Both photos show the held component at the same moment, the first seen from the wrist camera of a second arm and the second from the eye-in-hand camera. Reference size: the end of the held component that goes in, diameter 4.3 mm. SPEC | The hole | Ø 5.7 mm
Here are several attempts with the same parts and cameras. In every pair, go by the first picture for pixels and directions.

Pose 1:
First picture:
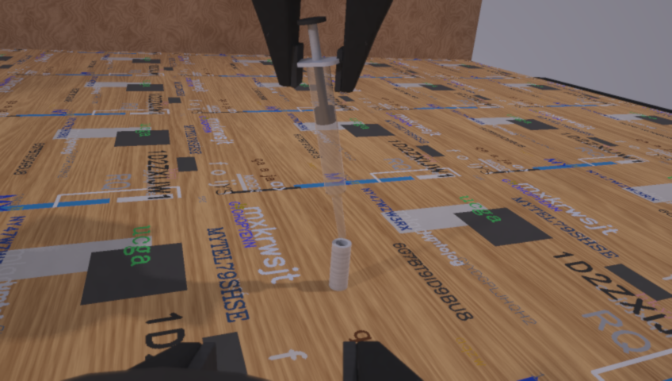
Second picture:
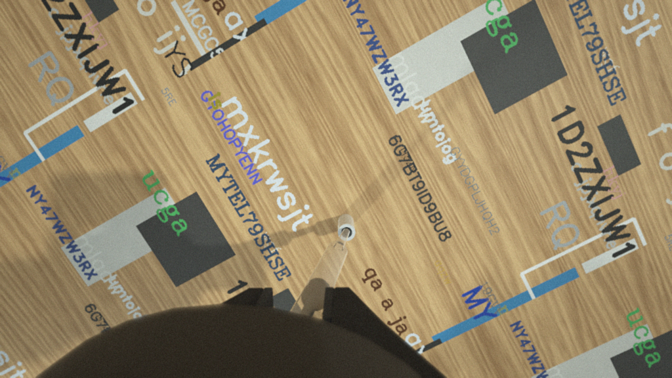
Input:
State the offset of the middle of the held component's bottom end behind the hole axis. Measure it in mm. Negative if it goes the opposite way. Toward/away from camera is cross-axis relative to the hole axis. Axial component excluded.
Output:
1.3
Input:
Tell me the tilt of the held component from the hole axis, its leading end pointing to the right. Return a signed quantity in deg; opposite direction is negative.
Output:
11
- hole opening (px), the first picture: (341, 242)

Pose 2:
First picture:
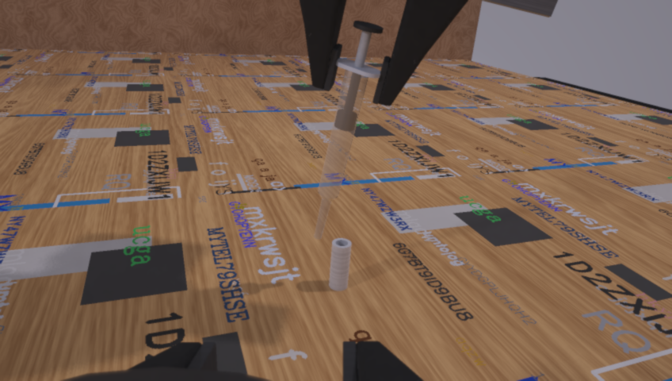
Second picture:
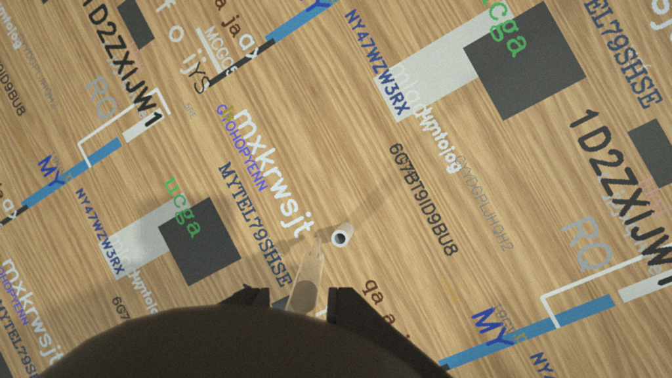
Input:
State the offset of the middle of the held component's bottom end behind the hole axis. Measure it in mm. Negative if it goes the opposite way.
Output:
0.5
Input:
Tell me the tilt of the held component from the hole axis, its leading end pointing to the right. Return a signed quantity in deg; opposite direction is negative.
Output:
-8
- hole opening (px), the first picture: (341, 242)

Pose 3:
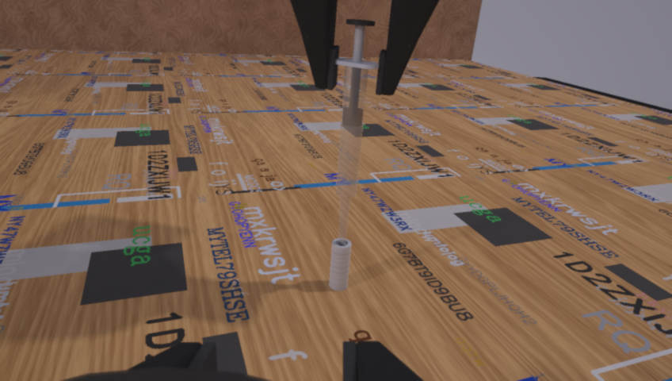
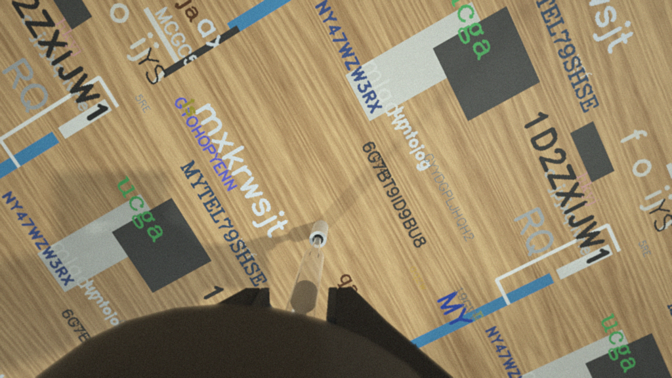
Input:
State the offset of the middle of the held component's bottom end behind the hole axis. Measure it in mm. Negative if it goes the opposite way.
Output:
0.0
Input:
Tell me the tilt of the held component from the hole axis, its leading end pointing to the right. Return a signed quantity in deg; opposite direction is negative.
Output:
0
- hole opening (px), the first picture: (341, 242)

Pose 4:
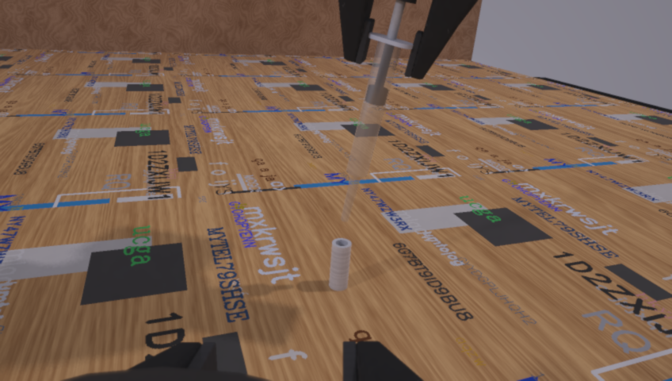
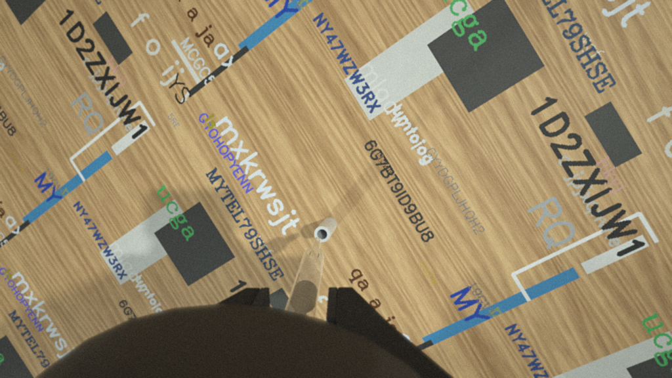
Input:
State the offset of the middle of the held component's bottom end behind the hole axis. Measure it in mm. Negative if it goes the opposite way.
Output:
0.1
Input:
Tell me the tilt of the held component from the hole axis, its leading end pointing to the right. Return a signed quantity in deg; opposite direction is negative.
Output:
-8
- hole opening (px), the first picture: (341, 242)

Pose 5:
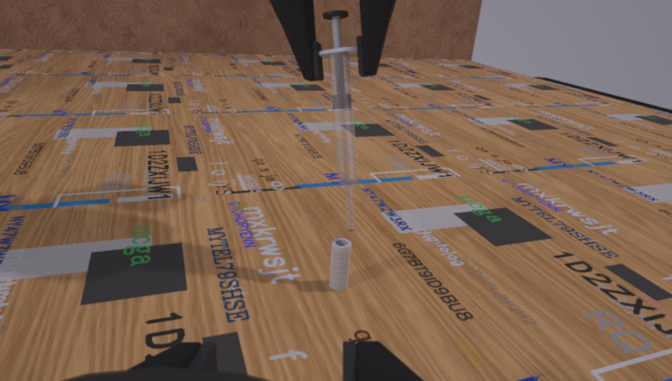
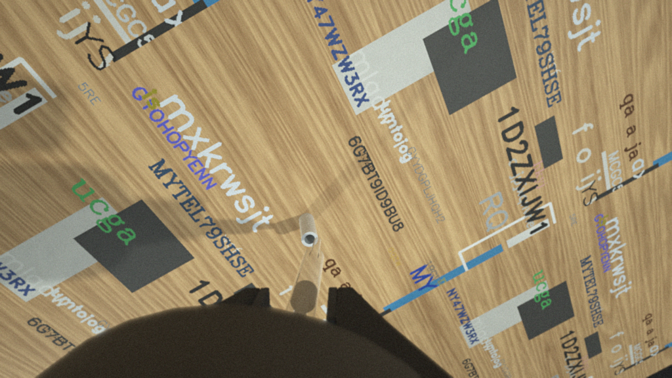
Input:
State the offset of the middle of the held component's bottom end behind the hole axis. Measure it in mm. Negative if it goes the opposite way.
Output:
2.2
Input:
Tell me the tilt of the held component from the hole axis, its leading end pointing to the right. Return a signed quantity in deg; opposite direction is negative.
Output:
9
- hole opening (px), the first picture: (341, 242)
